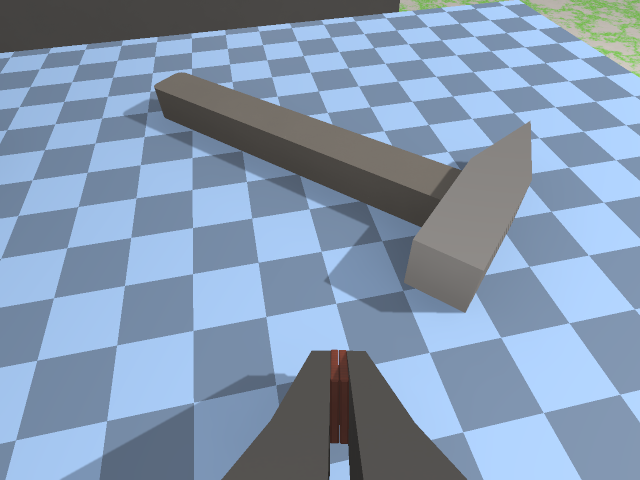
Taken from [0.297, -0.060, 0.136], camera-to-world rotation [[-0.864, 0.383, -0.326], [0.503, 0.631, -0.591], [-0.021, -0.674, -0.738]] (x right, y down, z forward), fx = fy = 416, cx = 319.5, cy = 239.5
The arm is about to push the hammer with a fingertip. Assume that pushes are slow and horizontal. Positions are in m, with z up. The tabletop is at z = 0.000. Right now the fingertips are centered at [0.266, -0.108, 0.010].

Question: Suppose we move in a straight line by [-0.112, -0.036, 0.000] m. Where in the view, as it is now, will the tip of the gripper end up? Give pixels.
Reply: [505, 191]

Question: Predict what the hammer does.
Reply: It slides, and turns counterclockwise by about 35° (seen from above).
